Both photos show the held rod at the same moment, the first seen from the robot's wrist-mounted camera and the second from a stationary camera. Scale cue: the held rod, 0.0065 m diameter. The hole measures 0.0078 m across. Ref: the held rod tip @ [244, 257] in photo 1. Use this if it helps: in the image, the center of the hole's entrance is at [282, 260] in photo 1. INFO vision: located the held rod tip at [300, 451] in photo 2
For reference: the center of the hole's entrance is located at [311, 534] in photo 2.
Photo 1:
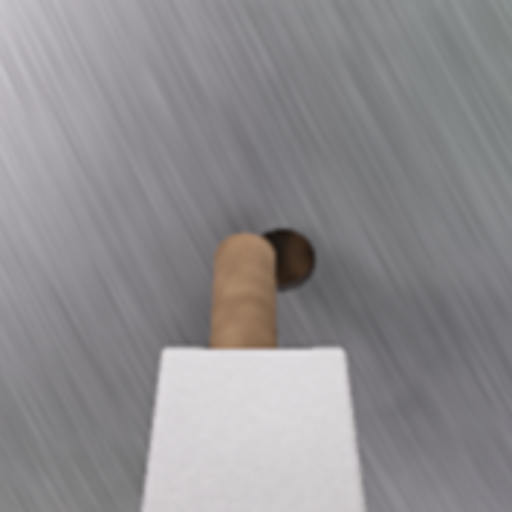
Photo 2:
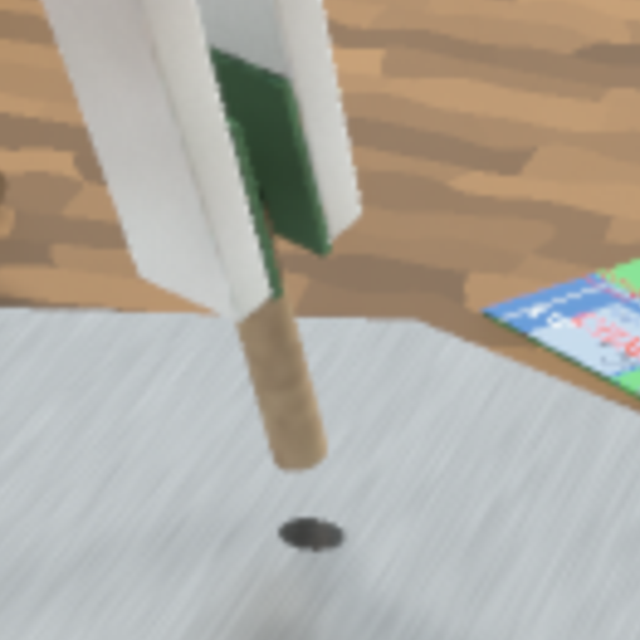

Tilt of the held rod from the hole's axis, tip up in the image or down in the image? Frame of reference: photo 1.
Up
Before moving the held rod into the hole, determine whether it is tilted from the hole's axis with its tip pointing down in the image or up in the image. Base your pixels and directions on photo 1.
Up
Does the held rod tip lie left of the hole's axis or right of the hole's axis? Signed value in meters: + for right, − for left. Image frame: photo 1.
-0.0043
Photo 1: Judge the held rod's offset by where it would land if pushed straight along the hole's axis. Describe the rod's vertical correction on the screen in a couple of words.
Move it down
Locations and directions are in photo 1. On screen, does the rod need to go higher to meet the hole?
No
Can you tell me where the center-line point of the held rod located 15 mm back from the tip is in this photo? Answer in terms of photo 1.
[243, 334]
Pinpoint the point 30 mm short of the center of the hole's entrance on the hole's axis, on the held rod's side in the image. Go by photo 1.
[293, 314]
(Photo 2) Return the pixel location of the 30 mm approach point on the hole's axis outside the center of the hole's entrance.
[333, 291]
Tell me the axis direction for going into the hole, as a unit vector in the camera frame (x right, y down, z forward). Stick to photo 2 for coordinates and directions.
[-0.07, 0.83, 0.56]
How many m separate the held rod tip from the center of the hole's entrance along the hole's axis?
0.0082 m
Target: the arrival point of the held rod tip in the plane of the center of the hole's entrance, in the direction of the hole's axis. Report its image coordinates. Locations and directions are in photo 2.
[294, 515]
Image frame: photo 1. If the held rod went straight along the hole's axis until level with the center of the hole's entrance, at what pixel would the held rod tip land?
[244, 245]
